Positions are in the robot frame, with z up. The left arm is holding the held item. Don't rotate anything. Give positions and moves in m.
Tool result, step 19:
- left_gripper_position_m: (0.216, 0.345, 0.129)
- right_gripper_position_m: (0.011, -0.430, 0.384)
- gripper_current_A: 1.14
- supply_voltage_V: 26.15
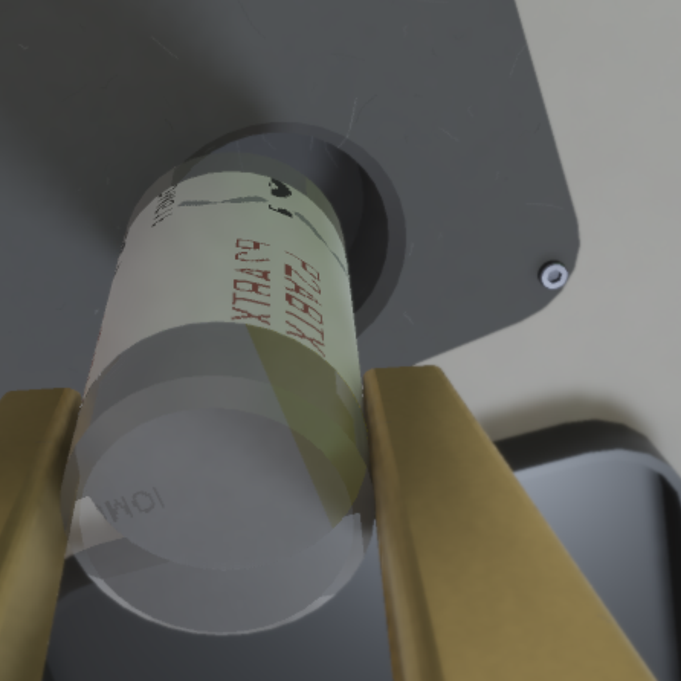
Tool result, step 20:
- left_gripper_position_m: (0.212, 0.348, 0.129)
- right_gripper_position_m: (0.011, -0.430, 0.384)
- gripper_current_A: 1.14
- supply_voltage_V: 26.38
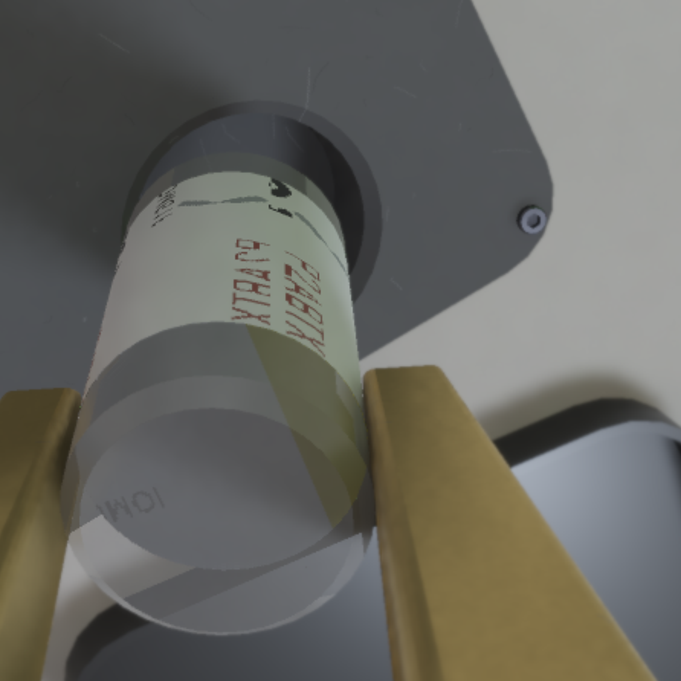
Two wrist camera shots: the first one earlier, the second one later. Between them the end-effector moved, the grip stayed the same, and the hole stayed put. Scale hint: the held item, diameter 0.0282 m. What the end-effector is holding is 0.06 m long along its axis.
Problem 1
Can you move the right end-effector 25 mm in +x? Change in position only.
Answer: (0.025, 0.000, 0.000)
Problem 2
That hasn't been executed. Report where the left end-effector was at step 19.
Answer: (0.216, 0.345, 0.129)
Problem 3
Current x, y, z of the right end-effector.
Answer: (0.011, -0.430, 0.384)
